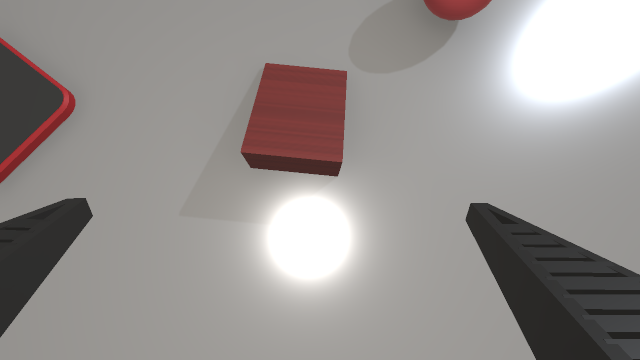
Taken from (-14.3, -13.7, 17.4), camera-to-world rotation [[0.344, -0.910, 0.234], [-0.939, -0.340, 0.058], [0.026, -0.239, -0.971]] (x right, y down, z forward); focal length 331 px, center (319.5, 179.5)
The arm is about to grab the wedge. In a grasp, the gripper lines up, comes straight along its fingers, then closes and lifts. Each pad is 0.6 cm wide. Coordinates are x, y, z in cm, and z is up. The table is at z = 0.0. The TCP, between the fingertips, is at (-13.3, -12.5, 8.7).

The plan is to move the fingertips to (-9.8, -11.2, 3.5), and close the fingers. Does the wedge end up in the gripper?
No.

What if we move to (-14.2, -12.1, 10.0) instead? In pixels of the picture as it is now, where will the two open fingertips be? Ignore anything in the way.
(7, 230) and (464, 234)
